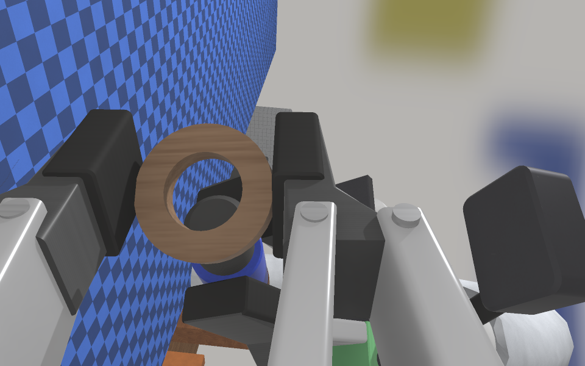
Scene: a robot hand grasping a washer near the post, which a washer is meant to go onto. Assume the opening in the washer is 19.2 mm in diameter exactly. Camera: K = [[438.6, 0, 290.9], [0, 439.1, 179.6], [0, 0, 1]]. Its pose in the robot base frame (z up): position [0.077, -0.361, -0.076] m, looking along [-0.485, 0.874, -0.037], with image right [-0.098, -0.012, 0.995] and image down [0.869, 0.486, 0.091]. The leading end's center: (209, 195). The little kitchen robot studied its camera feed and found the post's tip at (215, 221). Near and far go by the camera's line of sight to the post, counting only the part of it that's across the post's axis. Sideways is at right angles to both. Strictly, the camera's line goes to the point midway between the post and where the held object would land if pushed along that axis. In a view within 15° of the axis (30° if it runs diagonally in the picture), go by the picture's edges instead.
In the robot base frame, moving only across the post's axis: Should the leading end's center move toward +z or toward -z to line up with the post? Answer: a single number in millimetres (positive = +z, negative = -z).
1
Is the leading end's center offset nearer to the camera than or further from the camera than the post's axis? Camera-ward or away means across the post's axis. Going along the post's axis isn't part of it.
further
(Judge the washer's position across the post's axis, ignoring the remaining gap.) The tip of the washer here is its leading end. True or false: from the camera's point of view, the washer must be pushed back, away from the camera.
False
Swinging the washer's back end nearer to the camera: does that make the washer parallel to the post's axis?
no
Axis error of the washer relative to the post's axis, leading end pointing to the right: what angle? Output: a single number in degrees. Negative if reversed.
11
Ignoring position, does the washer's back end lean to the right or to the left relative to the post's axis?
left
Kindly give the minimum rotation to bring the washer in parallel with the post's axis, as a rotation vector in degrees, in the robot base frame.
[-3, 0, -16]
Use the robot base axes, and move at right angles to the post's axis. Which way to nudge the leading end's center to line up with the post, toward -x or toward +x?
+x
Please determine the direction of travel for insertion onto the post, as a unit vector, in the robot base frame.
[0.00, 1.00, 0.02]
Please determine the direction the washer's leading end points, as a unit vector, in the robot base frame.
[-0.28, 0.96, 0.08]
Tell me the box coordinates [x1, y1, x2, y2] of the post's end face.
[189, 198, 240, 245]
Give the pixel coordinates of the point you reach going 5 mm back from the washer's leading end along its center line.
(204, 191)
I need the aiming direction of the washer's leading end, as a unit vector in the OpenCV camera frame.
[0.09, 0.23, 0.97]
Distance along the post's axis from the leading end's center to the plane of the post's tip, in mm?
5 mm
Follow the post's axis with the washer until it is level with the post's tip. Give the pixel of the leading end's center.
(213, 204)
